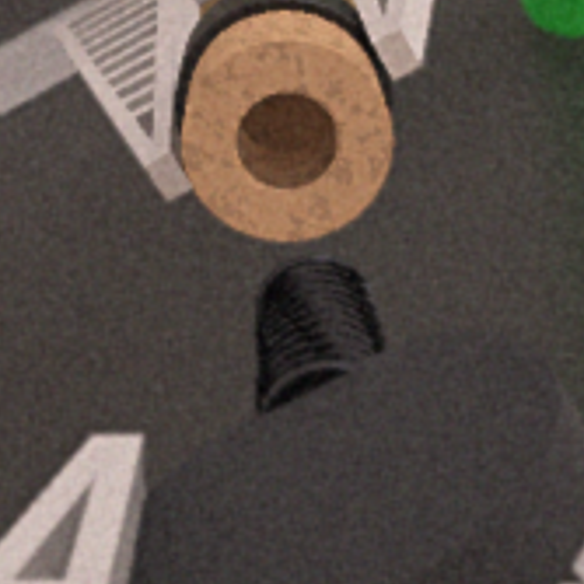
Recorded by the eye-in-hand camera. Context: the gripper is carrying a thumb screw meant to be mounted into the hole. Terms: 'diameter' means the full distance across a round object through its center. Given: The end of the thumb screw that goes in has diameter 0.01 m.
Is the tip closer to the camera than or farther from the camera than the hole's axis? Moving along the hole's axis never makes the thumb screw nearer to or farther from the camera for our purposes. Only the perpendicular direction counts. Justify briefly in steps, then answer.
Tip at [315, 306], hole at [287, 143]
Gap along the axis ≈ 28.6 mm
Pushed straight in, it lands at [302, 179]
Its miss has a component of 38.0 px farther from the camera
Scale that way ≈ 9.2 px/mm
Offset = 38.0 / 9.2 = 4.1 mm
=> farther
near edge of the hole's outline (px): [282, 94]
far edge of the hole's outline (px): [291, 190]
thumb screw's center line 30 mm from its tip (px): [343, 553]
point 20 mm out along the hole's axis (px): [293, 219]
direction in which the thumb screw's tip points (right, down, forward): [-0.01, -0.27, 0.96]
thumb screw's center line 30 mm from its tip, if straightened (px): [340, 547]
